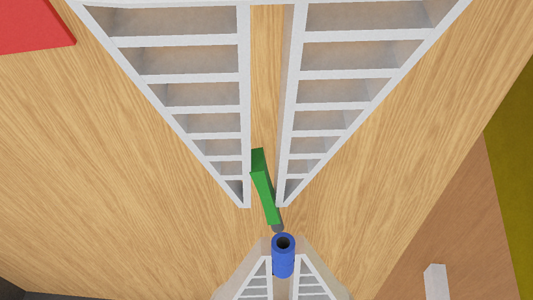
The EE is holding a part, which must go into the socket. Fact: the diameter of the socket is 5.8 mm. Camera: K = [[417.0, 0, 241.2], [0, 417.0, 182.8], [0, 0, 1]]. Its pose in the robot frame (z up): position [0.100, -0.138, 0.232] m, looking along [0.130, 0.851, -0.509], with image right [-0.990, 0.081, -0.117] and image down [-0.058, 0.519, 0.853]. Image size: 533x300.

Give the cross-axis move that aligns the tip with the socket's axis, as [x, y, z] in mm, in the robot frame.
[-2.2, -0.1, 1.9]

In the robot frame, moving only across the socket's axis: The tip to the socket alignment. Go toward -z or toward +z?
+z

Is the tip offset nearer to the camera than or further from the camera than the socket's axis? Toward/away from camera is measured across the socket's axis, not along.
Further

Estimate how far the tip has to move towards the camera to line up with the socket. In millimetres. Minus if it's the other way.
2.0

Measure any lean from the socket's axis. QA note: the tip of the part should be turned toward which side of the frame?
Left

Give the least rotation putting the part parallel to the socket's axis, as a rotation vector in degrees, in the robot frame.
[-1, 1, -10]

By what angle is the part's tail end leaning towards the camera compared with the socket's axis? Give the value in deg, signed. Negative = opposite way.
-1.8

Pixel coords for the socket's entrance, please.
x=283, y=242

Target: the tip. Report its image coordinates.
x=278, y=227

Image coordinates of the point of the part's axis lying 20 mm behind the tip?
x=268, y=199

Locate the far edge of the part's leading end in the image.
x=278, y=222

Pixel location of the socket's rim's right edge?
x=290, y=242

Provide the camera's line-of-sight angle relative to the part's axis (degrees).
32.6

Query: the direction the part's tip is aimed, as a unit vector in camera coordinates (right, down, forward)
[0.23, 0.60, 0.77]

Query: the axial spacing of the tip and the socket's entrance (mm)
8.8

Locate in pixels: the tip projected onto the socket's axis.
x=283, y=232

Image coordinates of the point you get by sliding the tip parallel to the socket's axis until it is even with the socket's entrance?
x=278, y=238
